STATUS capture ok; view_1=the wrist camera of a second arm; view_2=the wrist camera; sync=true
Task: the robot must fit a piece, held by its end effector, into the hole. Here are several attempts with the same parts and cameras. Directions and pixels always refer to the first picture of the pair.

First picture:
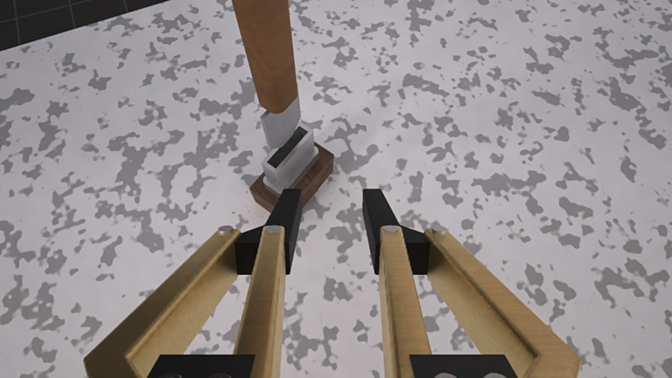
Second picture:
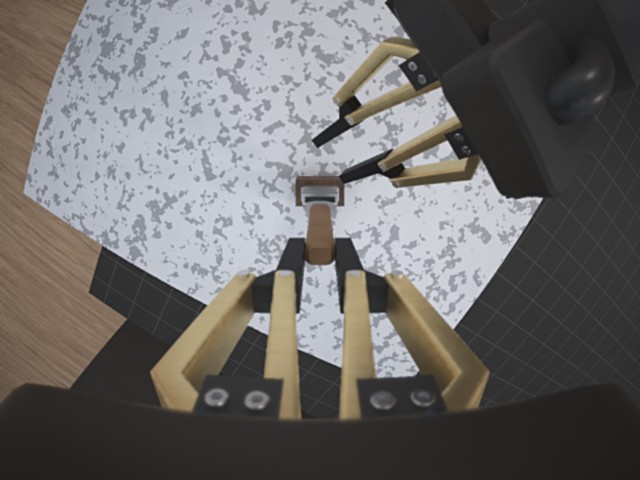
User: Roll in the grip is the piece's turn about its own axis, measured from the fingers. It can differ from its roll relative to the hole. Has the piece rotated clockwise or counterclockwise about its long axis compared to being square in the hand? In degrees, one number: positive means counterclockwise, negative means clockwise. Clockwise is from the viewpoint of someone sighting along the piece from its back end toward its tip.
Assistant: 0
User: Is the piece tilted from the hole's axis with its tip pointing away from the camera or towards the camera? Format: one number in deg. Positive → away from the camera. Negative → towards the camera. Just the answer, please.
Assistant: 0
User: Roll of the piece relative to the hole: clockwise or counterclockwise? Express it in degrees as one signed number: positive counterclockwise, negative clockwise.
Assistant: 0
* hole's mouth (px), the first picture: (287, 146)

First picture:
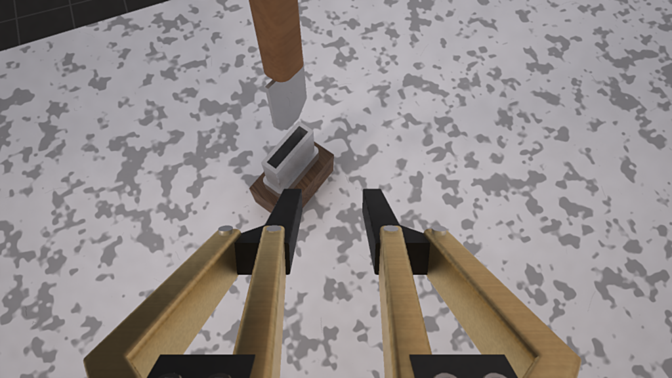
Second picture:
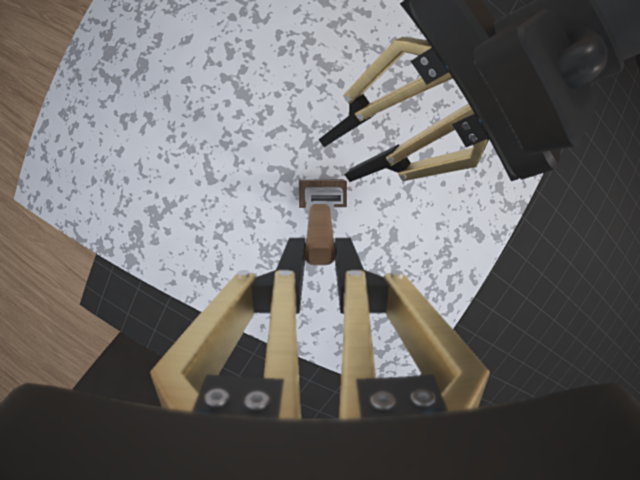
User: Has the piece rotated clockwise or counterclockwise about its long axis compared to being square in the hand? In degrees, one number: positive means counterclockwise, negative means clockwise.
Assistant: 0
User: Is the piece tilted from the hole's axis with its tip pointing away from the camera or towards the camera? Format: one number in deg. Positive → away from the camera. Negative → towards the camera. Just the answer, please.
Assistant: -6
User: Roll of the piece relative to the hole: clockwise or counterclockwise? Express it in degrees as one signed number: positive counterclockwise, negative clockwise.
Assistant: 0
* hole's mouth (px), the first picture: (287, 146)

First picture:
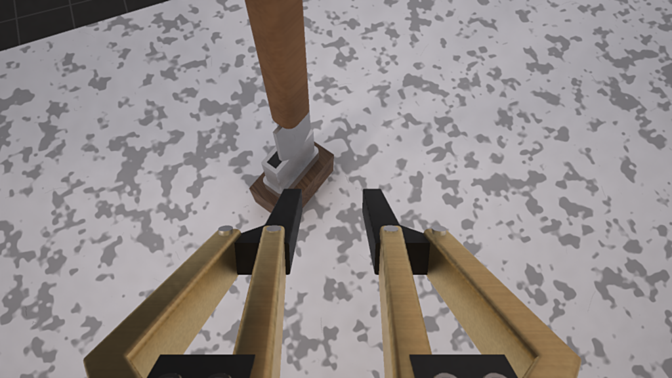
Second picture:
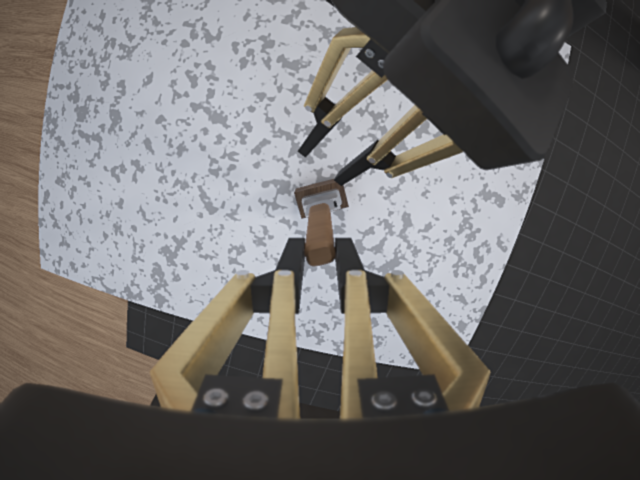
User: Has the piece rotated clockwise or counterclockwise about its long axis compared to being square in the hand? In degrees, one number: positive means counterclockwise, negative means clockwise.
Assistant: 14
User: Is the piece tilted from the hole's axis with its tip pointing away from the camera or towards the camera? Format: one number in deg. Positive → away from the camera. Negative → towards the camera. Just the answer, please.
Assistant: 0
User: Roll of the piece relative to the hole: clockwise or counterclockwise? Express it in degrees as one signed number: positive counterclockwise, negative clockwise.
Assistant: 0
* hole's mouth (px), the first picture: (287, 146)
